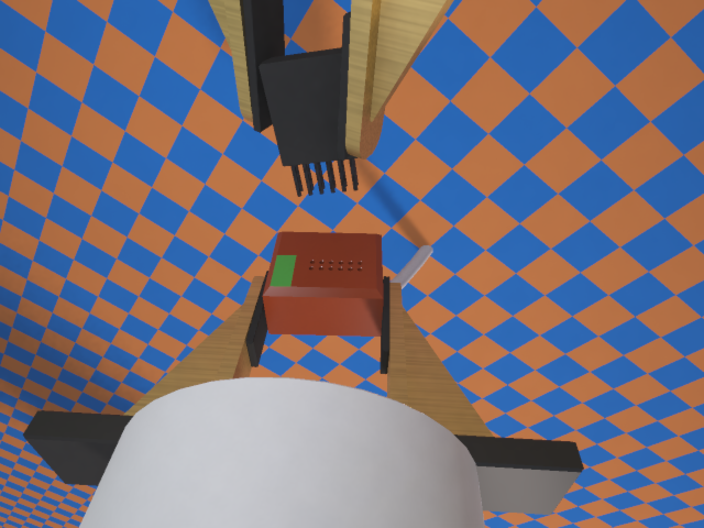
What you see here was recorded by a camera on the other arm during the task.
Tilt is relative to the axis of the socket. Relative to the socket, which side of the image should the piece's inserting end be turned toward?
Left

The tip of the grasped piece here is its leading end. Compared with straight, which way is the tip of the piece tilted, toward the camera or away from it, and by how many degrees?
Toward the camera, 6°

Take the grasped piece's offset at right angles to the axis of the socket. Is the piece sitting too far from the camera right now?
No

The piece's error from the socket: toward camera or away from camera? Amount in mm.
Toward camera, 3 mm.

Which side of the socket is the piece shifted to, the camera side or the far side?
The camera side, 3 mm.

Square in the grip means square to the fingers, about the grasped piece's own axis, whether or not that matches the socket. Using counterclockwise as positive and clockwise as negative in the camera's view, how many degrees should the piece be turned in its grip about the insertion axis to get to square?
-25°

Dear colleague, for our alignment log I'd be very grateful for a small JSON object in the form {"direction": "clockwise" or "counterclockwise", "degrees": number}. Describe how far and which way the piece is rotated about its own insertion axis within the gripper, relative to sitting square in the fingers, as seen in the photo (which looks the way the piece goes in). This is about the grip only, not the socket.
{"direction": "counterclockwise", "degrees": 25}

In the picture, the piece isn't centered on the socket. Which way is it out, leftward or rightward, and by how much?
Leftward, 1 mm

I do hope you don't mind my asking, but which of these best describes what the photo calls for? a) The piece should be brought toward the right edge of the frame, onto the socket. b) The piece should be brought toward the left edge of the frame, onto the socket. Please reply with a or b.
a

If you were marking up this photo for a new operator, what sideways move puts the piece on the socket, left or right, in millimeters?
Right, 1 mm
